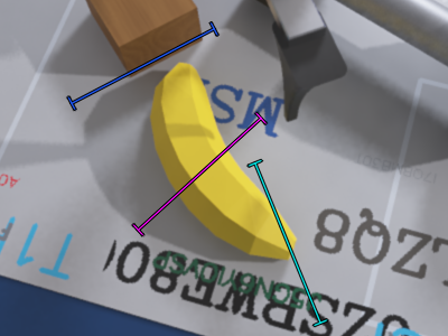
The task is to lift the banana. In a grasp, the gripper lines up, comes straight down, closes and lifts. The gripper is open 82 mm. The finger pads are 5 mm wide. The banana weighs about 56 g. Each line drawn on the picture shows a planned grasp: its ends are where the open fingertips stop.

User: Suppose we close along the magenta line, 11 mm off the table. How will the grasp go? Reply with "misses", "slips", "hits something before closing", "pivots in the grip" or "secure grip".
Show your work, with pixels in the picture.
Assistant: Open fingertips: (138, 229) and (261, 118)
Way in: clear.
The fingers overlap it by 16 mm from their tips.
Width at the pads: 33 mm
Once gripped, the pads press on it about 15° from head-on.
Weight: about 56 g
Center of mass: (206, 161), 1 mm horizontally from the middle of where it's gripped
The pads can hold that.
Answer: secure grip
